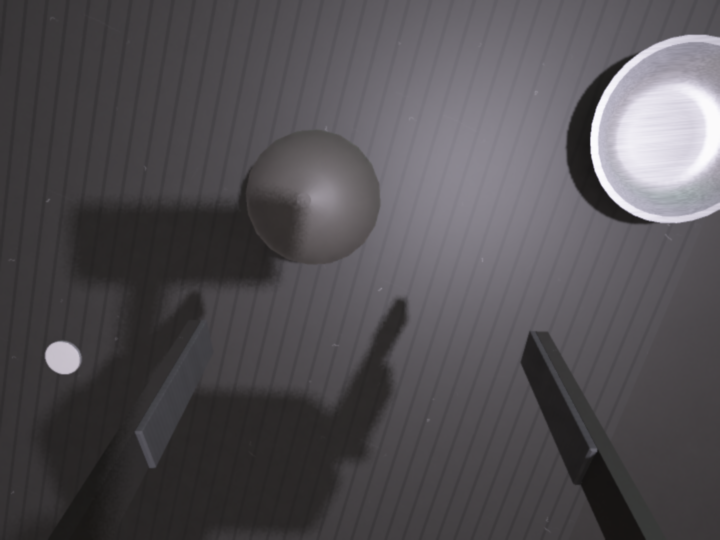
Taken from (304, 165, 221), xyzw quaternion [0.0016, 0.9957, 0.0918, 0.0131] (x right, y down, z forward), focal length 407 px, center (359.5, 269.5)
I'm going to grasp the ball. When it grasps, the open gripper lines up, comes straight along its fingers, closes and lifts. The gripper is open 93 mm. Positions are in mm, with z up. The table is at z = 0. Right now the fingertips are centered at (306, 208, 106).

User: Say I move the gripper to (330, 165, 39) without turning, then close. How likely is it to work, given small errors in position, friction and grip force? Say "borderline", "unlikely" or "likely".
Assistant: likely

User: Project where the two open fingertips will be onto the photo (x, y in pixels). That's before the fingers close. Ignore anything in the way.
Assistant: (208, 193) and (418, 198)

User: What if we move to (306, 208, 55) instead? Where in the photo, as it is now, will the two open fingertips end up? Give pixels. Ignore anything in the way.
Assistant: (257, 294) and (478, 301)

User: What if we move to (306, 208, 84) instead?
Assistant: (235, 314) and (500, 322)
